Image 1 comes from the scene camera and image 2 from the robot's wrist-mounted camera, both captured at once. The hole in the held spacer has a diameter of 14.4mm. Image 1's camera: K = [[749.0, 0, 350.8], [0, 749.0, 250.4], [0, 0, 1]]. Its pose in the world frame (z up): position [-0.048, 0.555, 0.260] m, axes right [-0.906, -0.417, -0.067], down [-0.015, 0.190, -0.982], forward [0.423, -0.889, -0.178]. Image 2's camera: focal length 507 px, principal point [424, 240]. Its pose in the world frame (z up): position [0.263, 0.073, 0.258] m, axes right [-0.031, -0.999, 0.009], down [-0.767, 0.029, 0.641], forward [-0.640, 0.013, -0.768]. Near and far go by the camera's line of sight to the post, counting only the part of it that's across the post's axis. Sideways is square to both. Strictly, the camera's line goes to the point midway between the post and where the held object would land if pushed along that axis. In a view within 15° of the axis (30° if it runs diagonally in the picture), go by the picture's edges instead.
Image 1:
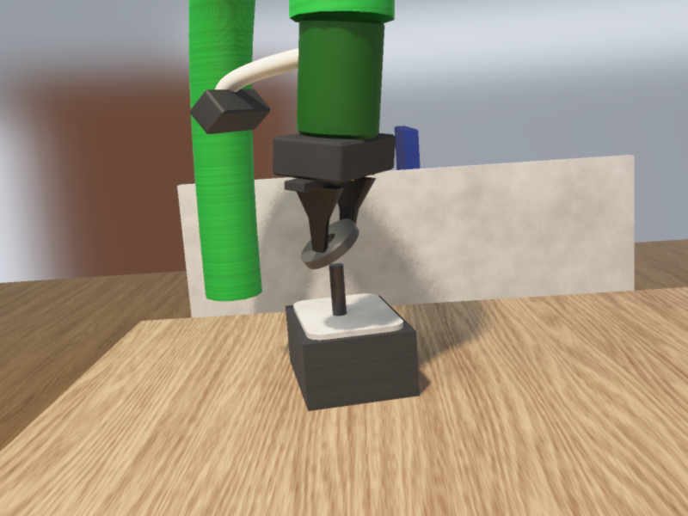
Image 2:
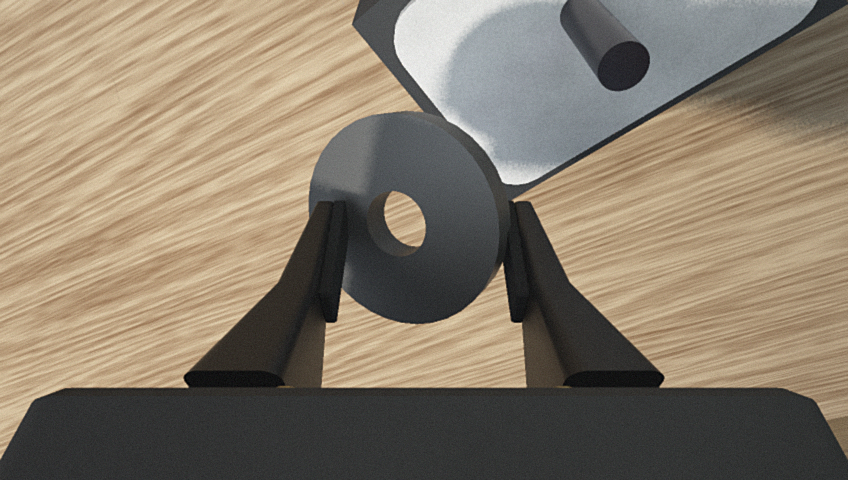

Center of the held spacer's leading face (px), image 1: [332, 247]
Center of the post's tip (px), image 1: [336, 264]
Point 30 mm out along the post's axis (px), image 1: [333, 227]
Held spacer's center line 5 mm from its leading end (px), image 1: [328, 242]
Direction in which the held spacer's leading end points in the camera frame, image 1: [0.55, 0.74, 0.39]
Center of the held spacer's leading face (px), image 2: [411, 215]
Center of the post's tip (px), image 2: [623, 67]
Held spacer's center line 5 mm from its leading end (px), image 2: [401, 221]
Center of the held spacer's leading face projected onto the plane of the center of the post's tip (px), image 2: [412, 161]
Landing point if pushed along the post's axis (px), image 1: [335, 279]

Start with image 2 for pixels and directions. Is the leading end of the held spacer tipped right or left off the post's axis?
Right

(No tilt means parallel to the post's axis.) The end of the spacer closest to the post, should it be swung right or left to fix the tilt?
It should be swung left.

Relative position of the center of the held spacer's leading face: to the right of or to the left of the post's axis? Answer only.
Left

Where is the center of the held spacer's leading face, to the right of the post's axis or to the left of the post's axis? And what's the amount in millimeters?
Left, 55.0 mm

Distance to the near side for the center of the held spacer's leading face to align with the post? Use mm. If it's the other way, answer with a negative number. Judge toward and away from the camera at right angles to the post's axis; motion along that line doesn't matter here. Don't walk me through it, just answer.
+5.0

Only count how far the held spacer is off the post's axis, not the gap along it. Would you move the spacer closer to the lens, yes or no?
Yes

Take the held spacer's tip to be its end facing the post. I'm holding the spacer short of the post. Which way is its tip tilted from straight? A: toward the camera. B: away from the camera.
B

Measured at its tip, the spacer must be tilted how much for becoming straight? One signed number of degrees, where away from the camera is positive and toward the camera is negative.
-30°

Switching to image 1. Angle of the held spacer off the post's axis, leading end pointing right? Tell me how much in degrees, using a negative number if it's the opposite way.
+30

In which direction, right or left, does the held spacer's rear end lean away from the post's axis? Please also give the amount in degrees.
Left, 30°
